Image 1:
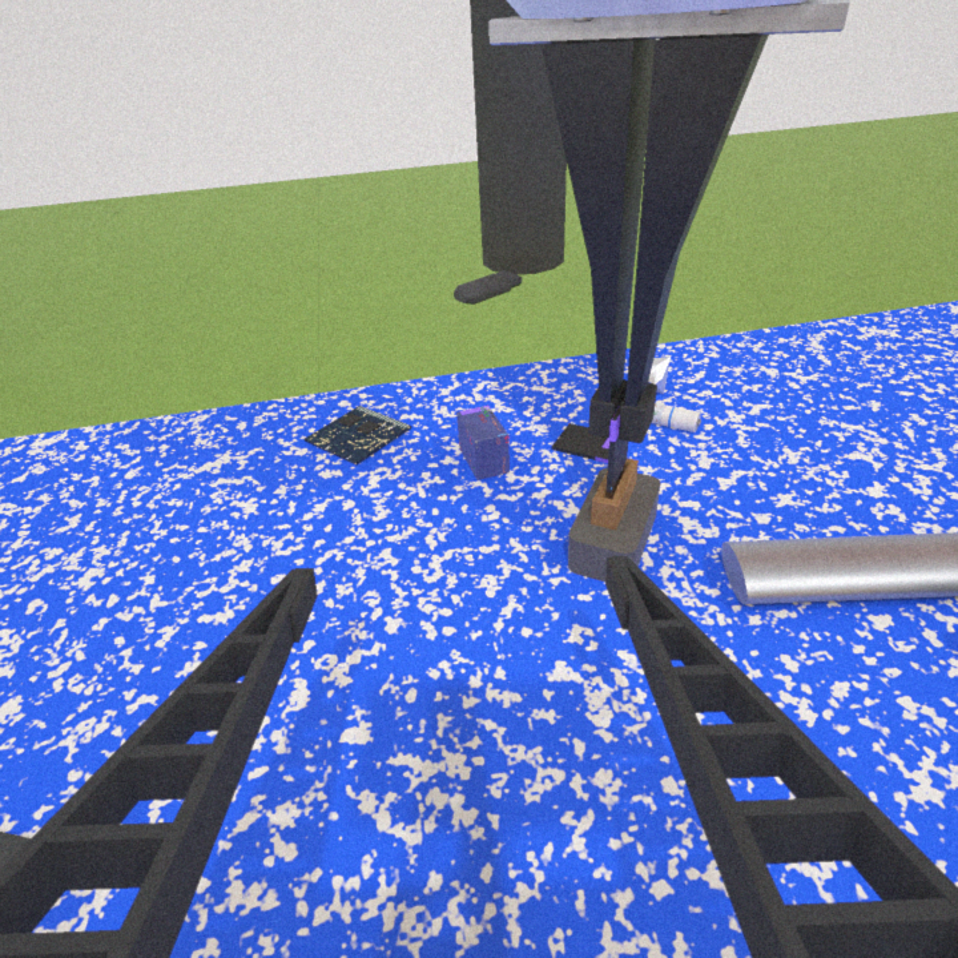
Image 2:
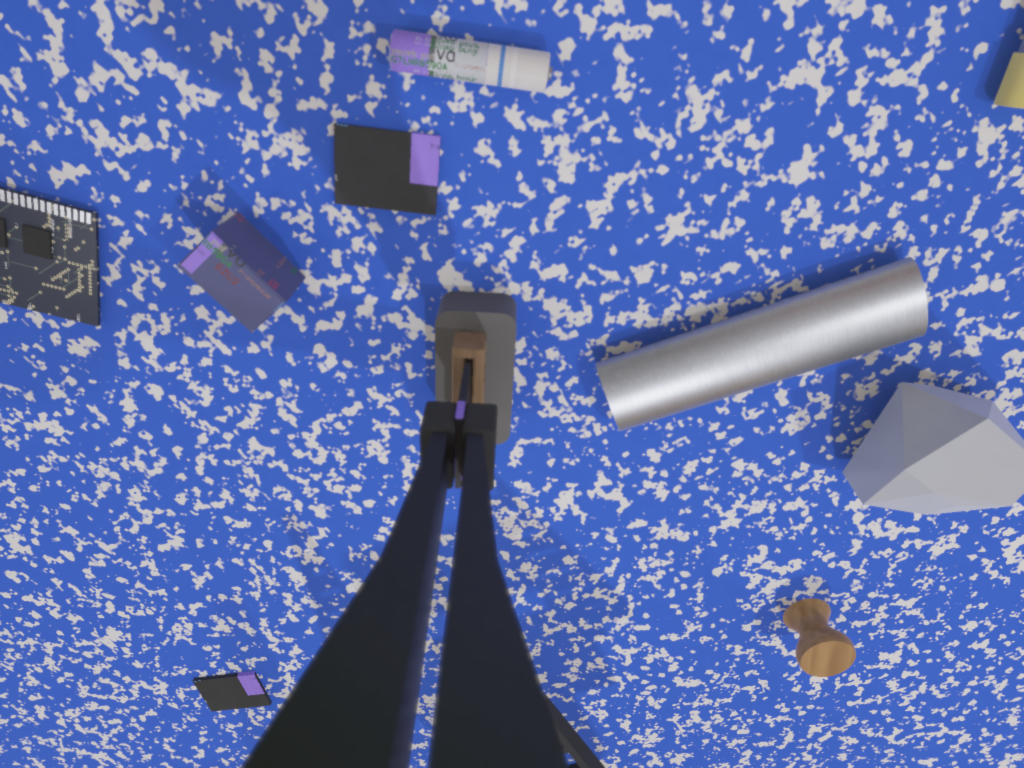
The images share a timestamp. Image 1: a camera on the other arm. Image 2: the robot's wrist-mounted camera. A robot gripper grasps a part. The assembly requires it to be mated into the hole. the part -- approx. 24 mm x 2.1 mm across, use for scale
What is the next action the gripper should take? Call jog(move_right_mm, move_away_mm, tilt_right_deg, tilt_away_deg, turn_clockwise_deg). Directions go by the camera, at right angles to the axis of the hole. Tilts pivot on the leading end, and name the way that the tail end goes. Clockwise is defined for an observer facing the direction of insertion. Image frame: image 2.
jog(0.0, 0.3, 0, 0, 0)
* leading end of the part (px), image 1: (616, 475)
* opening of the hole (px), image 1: (616, 479)
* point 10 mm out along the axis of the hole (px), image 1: (618, 458)
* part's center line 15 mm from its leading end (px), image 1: (619, 443)
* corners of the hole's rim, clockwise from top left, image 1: (620, 461), (627, 462), (611, 498), (603, 496)
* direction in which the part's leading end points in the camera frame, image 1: [0.06, 0.81, 0.58]
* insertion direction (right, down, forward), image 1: [0.06, 0.81, 0.59]
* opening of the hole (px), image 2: (467, 393)
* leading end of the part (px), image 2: (467, 395)
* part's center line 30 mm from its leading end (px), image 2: (459, 450)
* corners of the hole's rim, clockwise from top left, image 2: (463, 358), (473, 359), (471, 426), (462, 426)
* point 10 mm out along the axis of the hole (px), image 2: (465, 410)
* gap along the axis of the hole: 1.8 mm
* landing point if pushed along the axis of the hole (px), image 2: (467, 392)
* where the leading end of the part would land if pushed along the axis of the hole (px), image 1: (616, 478)
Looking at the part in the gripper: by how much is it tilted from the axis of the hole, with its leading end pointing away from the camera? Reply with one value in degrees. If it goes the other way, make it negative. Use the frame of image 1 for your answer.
0
